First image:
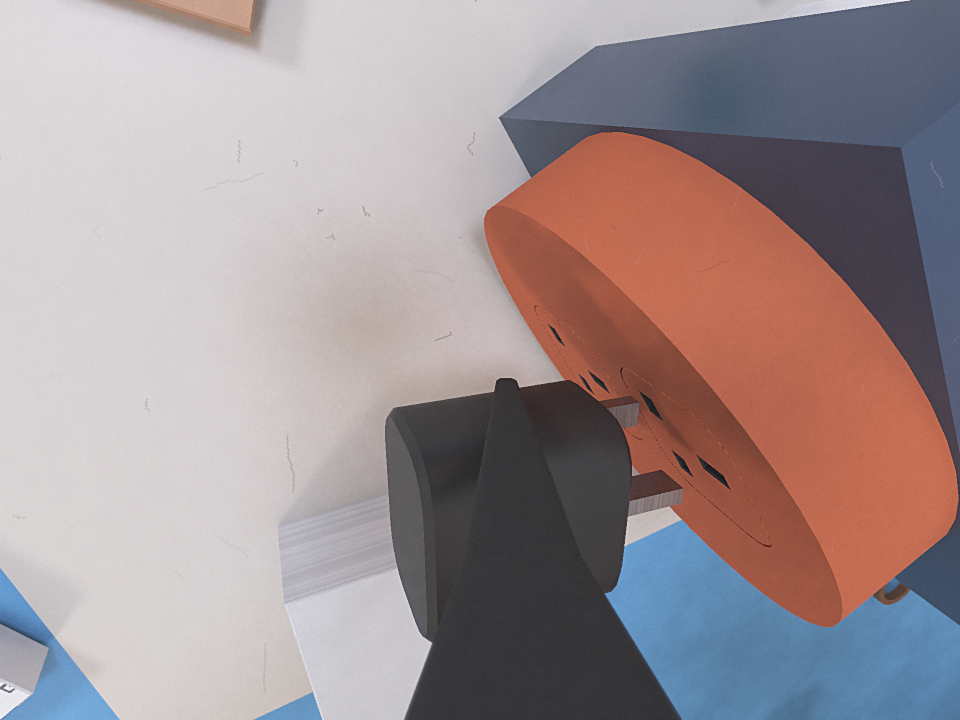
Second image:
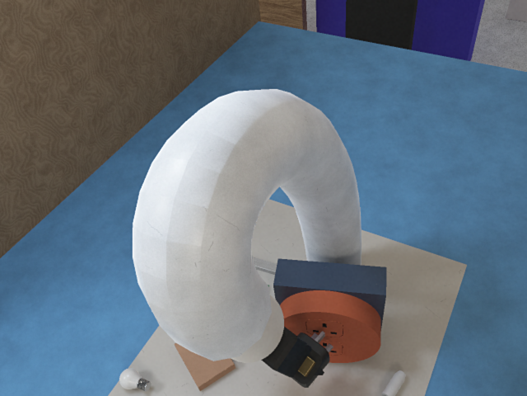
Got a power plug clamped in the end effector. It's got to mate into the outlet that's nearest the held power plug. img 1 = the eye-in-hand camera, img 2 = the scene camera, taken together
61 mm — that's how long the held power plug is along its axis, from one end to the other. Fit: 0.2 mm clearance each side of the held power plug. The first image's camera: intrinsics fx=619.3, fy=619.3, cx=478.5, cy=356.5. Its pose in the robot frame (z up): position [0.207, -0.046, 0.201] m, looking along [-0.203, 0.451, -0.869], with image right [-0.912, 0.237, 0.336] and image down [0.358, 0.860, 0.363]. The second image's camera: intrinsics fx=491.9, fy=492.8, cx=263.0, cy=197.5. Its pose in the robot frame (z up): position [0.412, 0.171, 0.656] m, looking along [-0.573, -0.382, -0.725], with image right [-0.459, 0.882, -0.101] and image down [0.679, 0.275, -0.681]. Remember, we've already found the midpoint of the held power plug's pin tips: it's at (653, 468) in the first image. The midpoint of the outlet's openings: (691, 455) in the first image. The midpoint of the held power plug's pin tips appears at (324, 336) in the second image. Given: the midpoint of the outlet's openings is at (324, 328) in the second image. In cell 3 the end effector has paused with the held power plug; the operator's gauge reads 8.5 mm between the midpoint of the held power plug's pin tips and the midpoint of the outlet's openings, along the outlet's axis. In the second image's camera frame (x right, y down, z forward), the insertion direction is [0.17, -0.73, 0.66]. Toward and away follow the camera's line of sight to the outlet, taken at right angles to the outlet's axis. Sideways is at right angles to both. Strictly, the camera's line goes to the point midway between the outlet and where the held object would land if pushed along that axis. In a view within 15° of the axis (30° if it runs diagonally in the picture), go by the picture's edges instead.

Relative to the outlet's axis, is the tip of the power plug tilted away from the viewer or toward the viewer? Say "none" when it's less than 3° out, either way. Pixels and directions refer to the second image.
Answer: none

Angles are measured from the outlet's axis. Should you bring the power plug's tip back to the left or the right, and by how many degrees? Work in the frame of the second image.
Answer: The left, 32°

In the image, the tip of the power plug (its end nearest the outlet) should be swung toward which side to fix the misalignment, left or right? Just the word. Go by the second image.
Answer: left

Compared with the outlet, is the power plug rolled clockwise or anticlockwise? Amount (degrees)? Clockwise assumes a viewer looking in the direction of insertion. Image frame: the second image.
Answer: 0°

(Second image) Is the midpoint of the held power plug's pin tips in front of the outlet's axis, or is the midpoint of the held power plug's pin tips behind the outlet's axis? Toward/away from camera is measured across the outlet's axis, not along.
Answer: Behind

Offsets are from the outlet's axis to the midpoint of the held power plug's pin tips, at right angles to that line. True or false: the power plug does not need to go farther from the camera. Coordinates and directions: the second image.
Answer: True

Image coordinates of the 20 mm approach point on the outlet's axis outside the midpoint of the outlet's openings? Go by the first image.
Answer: (624, 507)

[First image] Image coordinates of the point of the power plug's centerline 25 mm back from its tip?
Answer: (559, 489)

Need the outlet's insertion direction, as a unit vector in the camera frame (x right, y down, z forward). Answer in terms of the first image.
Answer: [0.80, -0.60, 0.06]

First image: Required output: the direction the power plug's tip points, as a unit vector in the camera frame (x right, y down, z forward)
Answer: [0.94, -0.13, 0.32]

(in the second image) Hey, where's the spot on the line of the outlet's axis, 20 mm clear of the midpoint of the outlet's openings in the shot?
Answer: (323, 343)

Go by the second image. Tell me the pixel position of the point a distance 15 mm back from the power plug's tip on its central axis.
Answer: (316, 345)

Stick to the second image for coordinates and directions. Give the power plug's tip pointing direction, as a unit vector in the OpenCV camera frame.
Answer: [0.67, -0.58, 0.47]

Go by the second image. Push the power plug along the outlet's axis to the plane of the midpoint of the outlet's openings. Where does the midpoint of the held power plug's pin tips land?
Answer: (324, 329)

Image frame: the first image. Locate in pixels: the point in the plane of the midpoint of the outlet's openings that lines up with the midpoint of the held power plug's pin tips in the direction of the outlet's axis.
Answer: (681, 446)

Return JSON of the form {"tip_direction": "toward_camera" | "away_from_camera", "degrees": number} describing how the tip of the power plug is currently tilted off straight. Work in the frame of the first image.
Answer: {"tip_direction": "away_from_camera", "degrees": 26}

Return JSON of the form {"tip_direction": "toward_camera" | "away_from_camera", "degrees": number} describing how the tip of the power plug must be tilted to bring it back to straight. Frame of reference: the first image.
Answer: {"tip_direction": "toward_camera", "degrees": 26}

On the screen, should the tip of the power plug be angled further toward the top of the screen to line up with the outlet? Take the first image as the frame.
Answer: Yes

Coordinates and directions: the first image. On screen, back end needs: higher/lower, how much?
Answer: Lower, 21°
